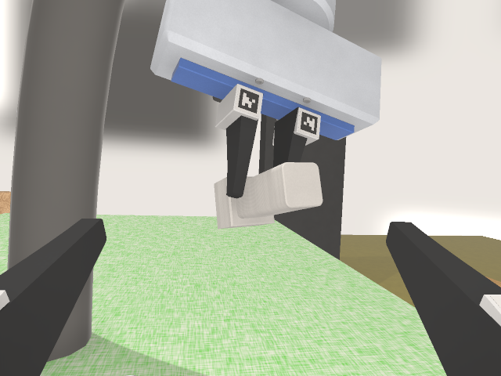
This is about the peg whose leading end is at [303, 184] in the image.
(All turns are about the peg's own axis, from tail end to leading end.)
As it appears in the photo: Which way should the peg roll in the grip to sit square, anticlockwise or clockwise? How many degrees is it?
15° clockwise
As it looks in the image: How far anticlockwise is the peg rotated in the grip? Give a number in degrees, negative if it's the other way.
15
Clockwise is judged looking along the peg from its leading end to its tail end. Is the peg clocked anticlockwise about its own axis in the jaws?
yes
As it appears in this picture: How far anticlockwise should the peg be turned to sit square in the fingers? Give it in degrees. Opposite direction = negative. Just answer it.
-15
